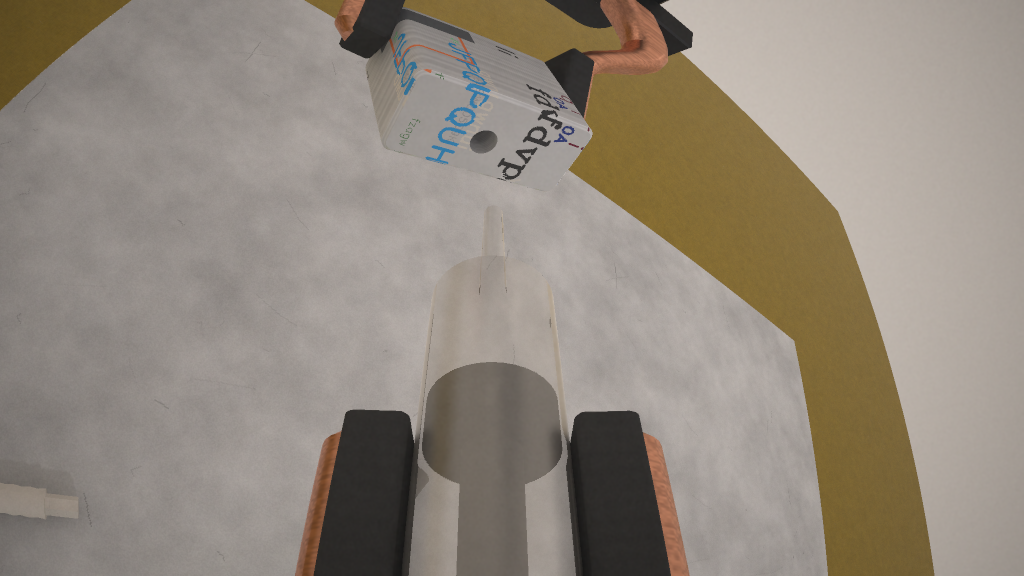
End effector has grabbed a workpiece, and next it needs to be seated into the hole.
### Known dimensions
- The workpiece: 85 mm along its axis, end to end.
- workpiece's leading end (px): (493, 213)
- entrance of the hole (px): (483, 142)
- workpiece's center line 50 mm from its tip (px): (492, 486)
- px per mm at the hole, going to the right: 6.2
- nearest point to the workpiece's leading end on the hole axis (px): (498, 174)
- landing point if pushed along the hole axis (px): (479, 180)
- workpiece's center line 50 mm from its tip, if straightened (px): (612, 507)

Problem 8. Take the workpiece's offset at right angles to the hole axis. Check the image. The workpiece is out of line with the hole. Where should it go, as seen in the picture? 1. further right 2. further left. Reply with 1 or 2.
1

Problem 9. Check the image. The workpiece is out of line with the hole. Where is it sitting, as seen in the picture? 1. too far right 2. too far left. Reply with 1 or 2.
2

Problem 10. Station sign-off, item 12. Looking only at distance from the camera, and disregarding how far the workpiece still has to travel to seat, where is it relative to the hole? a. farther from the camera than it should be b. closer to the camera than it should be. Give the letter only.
a

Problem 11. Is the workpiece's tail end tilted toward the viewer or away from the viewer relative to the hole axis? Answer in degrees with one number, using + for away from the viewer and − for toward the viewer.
-17.3

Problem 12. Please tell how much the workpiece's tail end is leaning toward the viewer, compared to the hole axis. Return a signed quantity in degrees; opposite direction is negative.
17.3

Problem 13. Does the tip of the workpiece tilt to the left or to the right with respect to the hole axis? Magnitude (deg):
right, 11.2°

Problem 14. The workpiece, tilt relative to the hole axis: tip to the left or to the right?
right
